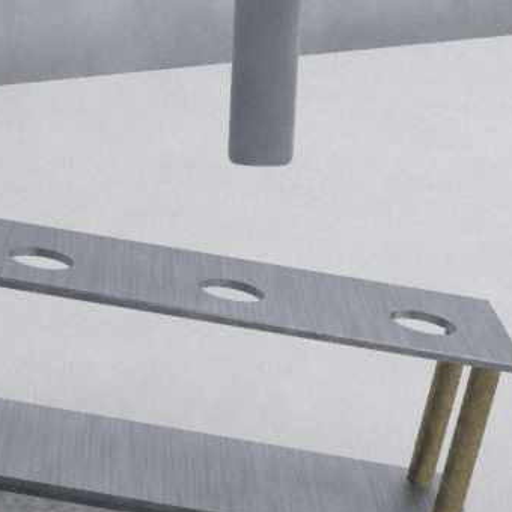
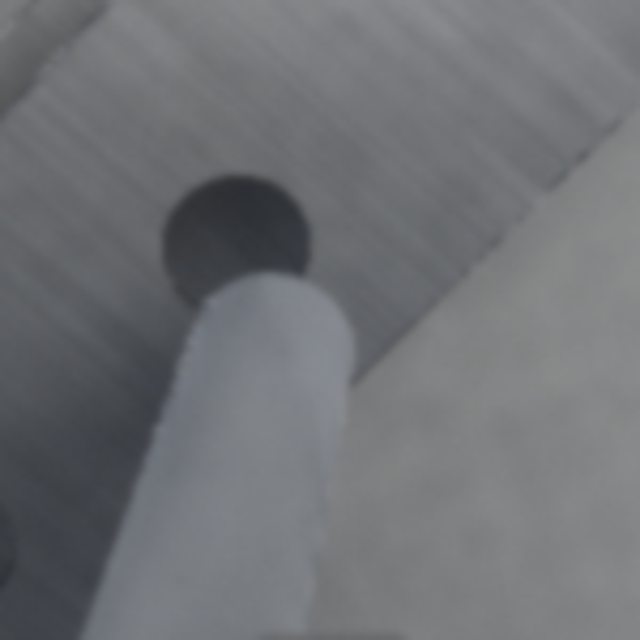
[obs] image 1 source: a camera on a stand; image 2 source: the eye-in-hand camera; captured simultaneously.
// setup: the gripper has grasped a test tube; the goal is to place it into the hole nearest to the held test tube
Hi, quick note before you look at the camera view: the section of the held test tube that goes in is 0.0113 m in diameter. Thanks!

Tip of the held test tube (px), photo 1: x=260, y=162
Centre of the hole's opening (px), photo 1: x=231, y=289
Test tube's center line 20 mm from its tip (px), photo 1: x=265, y=46
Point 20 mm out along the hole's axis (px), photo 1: x=254, y=183
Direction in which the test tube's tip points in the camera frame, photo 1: [-0.01, 0.97, 0.26]
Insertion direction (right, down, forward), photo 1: [-0.14, 0.92, 0.36]
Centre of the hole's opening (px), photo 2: x=236, y=246
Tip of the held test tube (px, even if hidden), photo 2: x=272, y=345
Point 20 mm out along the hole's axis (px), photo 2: x=257, y=321
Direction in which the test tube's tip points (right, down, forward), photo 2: [0.27, -0.34, 0.90]
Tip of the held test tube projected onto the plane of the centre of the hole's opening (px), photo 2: x=245, y=252
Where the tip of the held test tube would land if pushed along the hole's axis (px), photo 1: x=232, y=291

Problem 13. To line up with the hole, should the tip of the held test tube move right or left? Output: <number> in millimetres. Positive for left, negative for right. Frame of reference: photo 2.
0.6

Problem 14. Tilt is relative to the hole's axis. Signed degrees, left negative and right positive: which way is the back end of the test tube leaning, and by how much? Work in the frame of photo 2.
-10°

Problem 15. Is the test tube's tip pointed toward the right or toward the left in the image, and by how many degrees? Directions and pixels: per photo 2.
Toward the right, 10°

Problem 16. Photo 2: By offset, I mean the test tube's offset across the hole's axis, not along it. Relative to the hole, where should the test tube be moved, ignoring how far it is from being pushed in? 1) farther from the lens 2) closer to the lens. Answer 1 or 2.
2

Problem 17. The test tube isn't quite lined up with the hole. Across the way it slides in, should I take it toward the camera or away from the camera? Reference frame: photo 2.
toward

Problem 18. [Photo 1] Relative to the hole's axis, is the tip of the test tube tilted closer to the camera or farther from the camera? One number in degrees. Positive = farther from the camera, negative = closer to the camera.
-5
